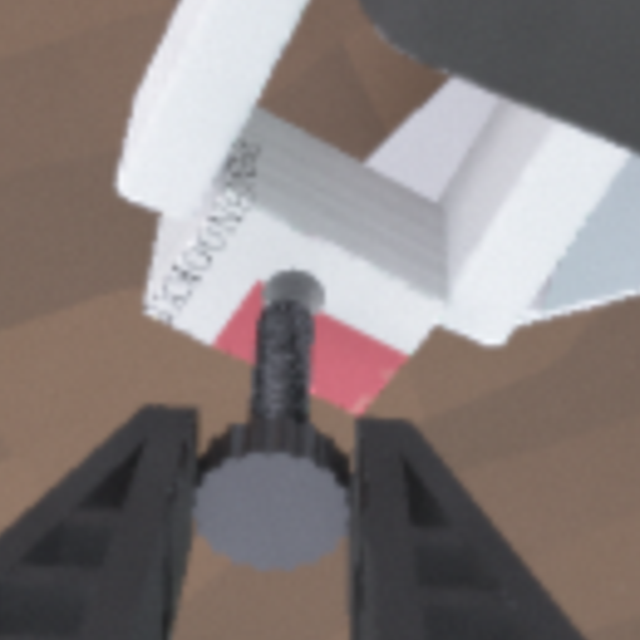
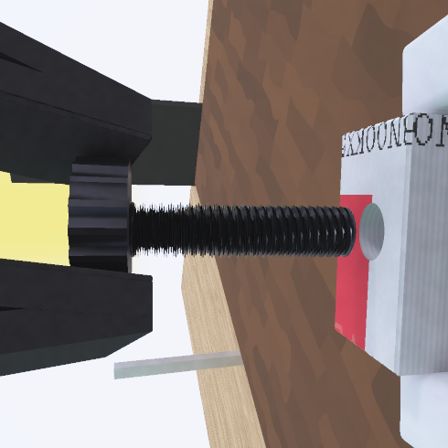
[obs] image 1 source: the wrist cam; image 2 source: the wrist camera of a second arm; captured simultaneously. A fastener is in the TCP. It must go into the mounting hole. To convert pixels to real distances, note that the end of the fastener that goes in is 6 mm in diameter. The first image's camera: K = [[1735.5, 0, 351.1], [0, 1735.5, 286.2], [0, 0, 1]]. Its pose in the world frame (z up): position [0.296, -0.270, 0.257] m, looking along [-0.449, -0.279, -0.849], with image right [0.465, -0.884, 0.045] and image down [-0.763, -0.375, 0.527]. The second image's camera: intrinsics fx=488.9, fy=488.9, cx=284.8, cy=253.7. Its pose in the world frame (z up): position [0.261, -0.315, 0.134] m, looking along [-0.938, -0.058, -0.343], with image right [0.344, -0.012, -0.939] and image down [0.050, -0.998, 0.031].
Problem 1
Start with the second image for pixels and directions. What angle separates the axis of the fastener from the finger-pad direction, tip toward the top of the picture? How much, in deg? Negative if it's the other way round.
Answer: 0
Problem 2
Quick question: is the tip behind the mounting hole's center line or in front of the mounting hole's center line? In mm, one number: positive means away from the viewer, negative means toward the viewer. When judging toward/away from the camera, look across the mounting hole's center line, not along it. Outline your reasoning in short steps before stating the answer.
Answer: The second image: tip at (346, 231), mounting hole at (371, 231)
The first image: tip at (286, 320), mounting hole at (293, 295)
Let g be the gap along the axis, d the offset away from the second image's camera, and s the offset downward in the second image
s ≈ 0.0 mm
In the second image it looks 2.8 mm out along the axis: 0.9 g + 0.43 d = 2.8
In the first image it looks 2.6 mm out along the axis: 0.58 g + 0.75 d + 0.32 s = 2.6
Solving: g = 2.3 mm, d = 1.7 mm
Answer: 1.7
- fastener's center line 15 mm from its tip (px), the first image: (279, 413)
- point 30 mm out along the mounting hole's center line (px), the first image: (279, 491)
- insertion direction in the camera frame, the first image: [0.01, -0.58, 0.82]
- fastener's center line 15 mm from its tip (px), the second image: (217, 230)
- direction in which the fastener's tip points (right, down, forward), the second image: [0.96, 0.00, 0.27]
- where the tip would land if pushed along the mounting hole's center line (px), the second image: (365, 232)
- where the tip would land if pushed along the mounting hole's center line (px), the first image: (287, 306)
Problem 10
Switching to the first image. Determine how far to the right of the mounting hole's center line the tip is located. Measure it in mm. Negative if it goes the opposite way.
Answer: -0.6
